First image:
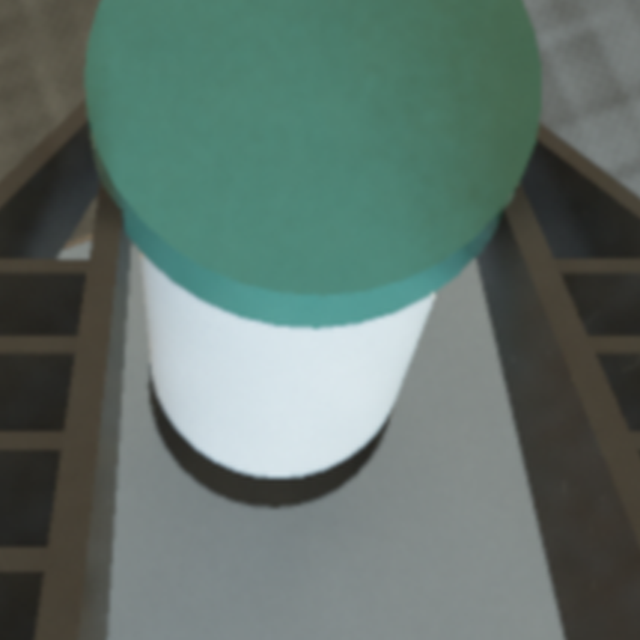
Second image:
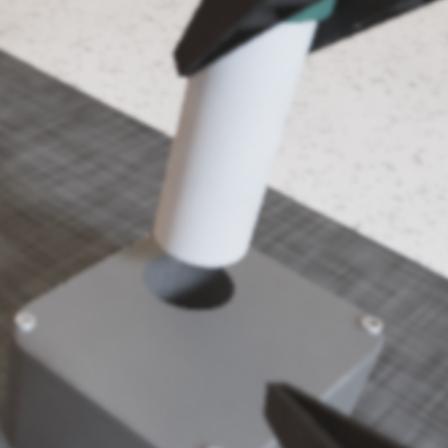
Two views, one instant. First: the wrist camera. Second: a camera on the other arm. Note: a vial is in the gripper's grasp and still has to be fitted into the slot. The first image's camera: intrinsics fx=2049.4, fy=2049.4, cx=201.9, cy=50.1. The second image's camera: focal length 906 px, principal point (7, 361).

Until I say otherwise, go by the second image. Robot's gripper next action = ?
It's lined up and straight, so push it straight in.
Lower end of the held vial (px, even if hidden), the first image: (276, 351)
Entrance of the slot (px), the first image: (271, 384)
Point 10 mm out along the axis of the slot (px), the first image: (274, 358)
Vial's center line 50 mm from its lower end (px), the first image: (301, 163)
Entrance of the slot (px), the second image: (188, 281)
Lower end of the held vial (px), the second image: (199, 240)
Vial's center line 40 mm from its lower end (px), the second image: (240, 84)
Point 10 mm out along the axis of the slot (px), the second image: (197, 248)
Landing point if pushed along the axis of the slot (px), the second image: (188, 281)
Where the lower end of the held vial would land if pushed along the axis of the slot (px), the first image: (272, 384)
